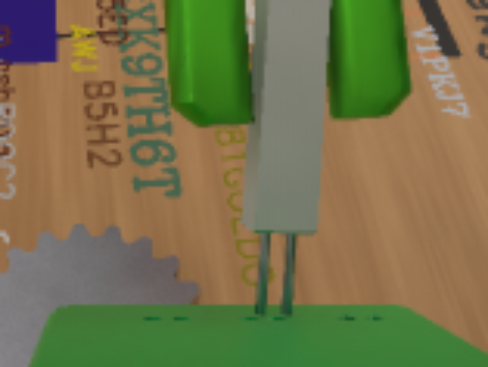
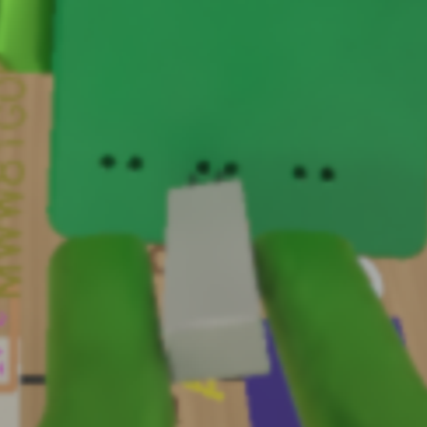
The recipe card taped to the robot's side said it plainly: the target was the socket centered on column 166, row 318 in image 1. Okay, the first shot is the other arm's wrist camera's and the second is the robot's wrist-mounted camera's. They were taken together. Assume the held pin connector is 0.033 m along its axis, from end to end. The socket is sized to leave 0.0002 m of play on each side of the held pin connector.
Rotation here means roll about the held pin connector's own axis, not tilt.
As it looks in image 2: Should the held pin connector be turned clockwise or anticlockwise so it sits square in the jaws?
clockwise
